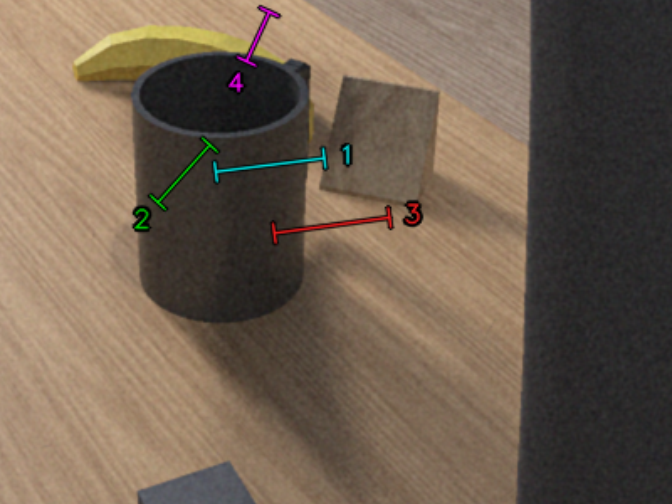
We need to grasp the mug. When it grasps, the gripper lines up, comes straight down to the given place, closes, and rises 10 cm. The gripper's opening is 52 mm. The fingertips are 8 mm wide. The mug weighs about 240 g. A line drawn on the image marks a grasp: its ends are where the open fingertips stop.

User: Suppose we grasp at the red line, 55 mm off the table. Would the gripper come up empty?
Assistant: Yes.
